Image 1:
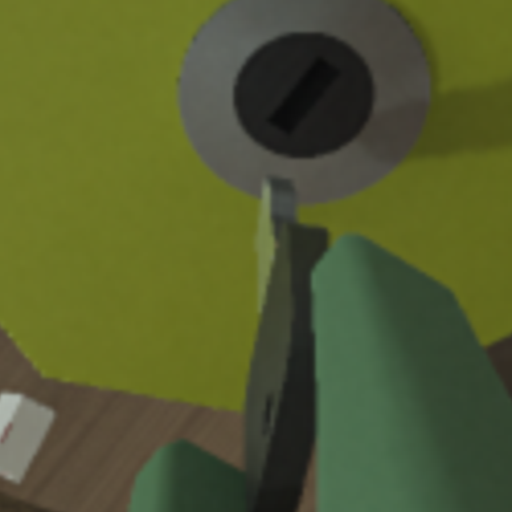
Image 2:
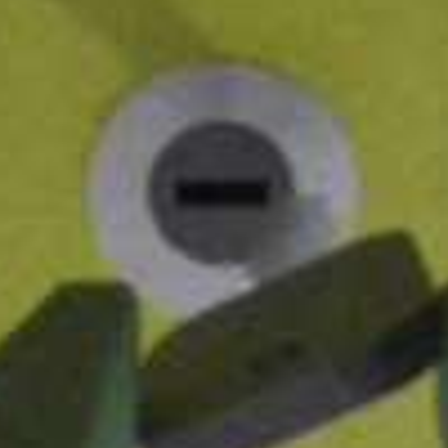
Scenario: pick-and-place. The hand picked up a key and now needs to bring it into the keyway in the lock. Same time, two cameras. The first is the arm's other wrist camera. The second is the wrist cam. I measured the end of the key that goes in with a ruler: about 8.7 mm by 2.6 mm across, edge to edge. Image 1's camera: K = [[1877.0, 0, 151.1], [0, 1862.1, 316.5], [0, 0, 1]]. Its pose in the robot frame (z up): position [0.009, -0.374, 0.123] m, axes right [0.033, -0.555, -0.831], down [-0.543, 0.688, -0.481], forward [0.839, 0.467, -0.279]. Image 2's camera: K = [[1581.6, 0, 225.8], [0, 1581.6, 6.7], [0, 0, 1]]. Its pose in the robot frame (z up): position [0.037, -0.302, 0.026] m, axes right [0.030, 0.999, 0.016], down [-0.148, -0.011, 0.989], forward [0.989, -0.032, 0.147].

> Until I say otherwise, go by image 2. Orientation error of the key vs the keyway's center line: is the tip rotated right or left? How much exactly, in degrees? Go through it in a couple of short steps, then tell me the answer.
Tip at (286, 214)
30 mm back along its center line: (288, 330)
If it were straight, that would be at (288, 330)
The difference has a component of 0.0 px right
At about 13.94 px/mm, that's 0.0 / 13.94 = 0.0 mm
Its rear end leans asin(0.0 / 30) = 0° that way
So: 0°
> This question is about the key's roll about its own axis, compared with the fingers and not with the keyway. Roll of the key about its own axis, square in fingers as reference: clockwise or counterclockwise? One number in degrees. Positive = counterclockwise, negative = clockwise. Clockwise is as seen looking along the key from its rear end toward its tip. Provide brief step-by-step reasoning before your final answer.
Across its tip, its midline runs from (273, 220) to (299, 208)
Square in the fingers, that would run from (272, 214) to (301, 214)
So it's rolled about 25° counterclockwise
So: 25
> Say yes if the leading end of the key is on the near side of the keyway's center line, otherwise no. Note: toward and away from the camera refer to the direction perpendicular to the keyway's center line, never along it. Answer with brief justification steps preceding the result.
Image 2: tip at (286, 214), keyway at (221, 193)
Image 1: tip at (276, 188), keyway at (303, 96)
Let g be the gap along the axis, d the offset away from image 2's camera, and s the offset to the right in image 2
s ≈ 6.2 mm
In image 2 it looks 1.0 mm out along the axis: 0.27 g + 0.96 d - 0.07 s = 1.0
In image 1 it looks 9.1 mm out along the axis: 0.44 g - 0.64 d + 0.63 s = 9.1
Solving: g = 9.9 mm, d = -1.3 mm
So: Yes
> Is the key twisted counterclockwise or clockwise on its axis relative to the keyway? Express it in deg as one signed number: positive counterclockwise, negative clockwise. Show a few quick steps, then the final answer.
Across its tip, its midline runs from (273, 220) to (299, 208)
Matched to the keyway, that would run from (272, 214) to (301, 214)
So it's rolled about 25° counterclockwise
So: 25
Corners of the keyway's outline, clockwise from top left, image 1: (318, 56), (341, 71), (289, 135), (266, 120)
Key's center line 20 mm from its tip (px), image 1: (282, 292)
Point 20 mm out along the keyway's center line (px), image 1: (311, 187)
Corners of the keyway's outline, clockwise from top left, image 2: (174, 179), (268, 178), (268, 208), (175, 209)
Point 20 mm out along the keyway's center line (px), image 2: (212, 256)
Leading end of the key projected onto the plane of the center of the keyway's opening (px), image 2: (286, 186)
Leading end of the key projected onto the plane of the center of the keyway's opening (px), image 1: (274, 143)
